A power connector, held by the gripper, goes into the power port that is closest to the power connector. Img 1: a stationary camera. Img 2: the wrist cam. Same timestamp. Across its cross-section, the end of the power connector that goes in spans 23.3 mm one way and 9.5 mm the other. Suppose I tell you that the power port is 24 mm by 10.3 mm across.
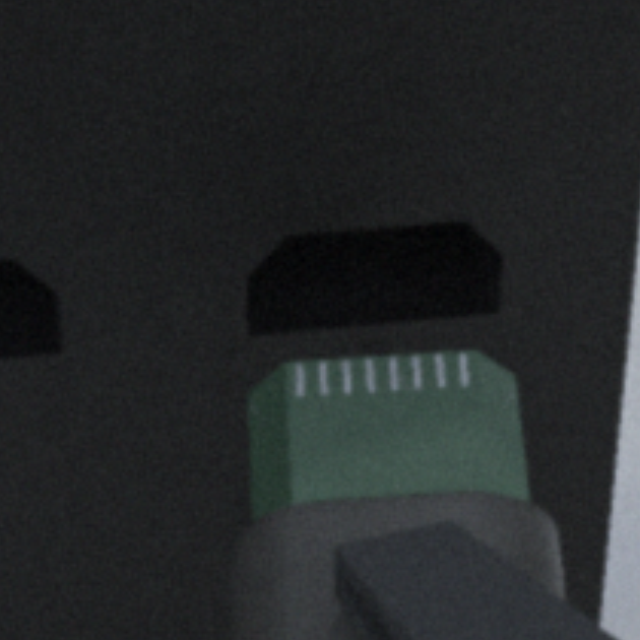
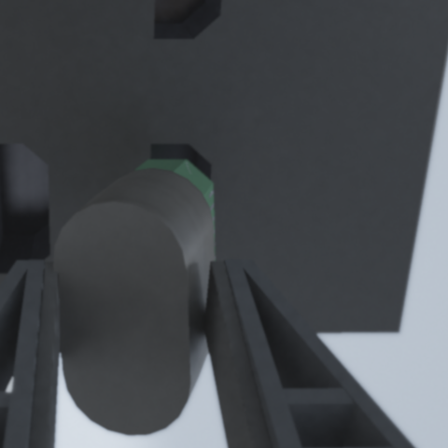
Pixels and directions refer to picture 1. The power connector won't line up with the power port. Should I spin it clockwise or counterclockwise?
Spin it 5° clockwise.
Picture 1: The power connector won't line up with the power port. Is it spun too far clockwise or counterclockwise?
It's spun 5° too far counterclockwise.
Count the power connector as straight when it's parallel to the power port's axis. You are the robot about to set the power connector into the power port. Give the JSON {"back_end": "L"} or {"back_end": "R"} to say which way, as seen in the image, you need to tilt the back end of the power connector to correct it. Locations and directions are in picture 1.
{"back_end": "R"}
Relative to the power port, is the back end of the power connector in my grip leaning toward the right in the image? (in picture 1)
No
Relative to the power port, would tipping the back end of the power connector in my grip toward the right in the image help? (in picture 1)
Yes
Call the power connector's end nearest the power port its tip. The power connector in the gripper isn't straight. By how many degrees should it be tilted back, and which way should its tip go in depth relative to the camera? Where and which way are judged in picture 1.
15°, tip away from the camera
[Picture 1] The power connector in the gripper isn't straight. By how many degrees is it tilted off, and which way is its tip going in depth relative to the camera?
15°, tip toward the camera
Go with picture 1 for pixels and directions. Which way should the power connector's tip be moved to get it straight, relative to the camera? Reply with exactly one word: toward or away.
away
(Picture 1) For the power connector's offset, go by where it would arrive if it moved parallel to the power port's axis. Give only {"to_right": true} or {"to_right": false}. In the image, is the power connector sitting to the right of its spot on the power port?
{"to_right": false}
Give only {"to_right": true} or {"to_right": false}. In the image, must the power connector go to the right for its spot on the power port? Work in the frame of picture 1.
{"to_right": true}
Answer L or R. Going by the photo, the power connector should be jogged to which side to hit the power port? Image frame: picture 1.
R
